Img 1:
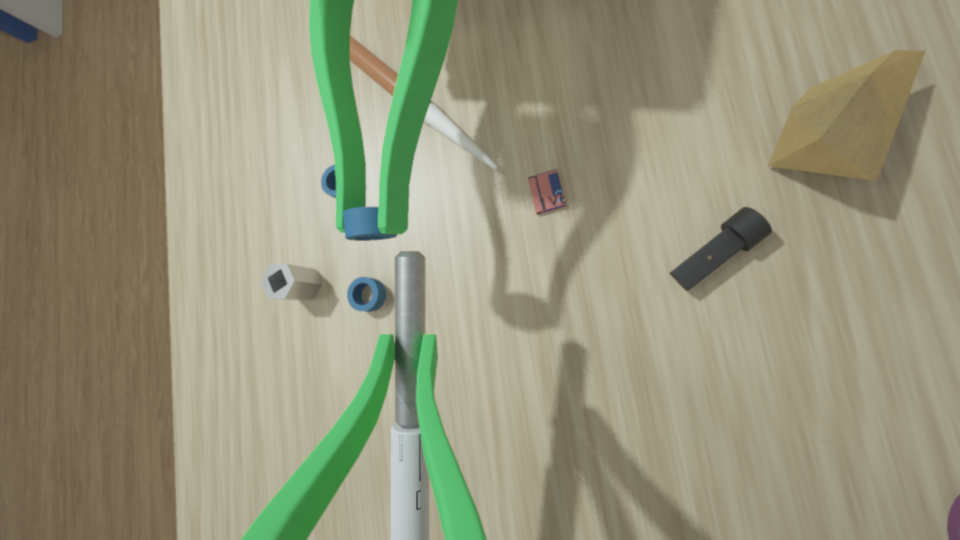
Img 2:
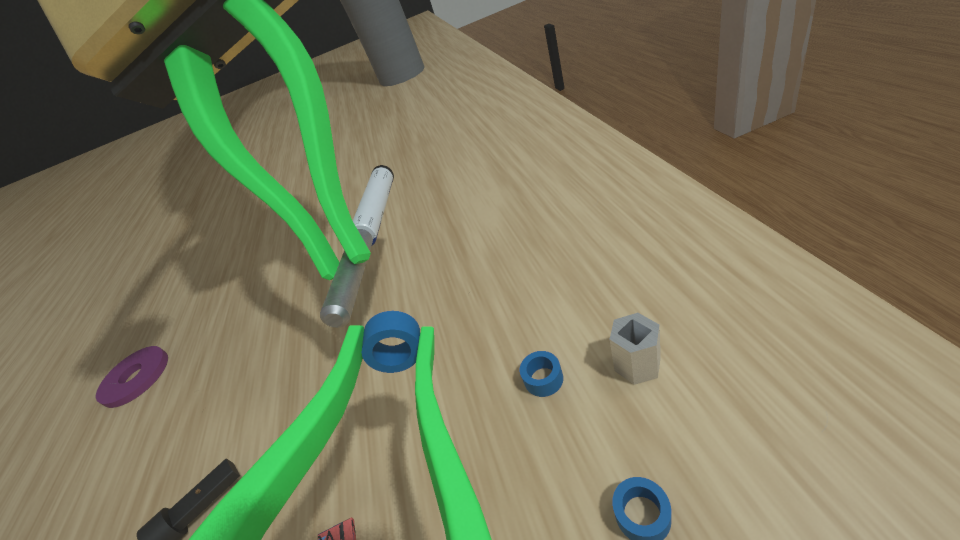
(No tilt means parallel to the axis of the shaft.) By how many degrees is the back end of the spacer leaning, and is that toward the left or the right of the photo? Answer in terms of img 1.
4°, toward the left.

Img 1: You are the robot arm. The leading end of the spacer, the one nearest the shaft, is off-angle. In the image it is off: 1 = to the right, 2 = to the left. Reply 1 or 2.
1

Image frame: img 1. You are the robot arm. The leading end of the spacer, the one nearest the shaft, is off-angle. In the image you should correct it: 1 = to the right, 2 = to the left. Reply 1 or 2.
2

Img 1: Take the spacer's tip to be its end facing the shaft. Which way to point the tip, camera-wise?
Away from the camera.

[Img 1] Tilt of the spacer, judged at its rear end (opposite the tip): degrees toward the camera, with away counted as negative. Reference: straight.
-3°

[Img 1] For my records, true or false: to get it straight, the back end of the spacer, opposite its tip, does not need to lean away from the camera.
True

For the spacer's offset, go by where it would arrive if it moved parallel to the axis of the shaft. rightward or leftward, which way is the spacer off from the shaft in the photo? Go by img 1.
leftward

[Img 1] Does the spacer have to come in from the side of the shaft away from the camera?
Yes

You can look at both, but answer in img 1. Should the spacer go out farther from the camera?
No
